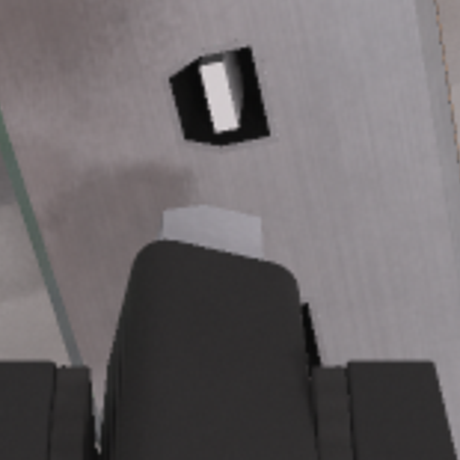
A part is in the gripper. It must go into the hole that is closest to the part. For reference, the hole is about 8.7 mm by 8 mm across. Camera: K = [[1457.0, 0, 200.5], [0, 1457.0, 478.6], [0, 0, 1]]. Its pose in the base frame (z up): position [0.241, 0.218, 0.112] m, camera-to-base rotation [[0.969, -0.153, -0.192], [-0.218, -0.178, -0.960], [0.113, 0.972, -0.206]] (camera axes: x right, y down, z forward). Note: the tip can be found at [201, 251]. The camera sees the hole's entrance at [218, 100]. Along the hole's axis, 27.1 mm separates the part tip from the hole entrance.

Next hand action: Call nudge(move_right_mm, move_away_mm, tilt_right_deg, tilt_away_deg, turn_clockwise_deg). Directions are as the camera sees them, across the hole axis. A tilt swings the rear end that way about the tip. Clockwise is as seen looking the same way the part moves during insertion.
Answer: nudge(-0.7, -2.1, -4, 0, -28)
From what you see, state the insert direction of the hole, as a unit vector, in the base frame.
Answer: [0.00, -0.70, -0.71]
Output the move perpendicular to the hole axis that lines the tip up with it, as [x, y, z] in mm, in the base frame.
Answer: [0.1, 1.6, -1.5]
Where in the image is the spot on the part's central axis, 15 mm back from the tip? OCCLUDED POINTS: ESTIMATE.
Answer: [201, 350]
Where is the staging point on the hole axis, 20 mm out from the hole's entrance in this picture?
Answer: [202, 188]
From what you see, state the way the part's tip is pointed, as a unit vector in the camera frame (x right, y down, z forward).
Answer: [0.00, -0.58, 0.81]
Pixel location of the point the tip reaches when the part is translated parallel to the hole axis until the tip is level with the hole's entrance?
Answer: [222, 123]
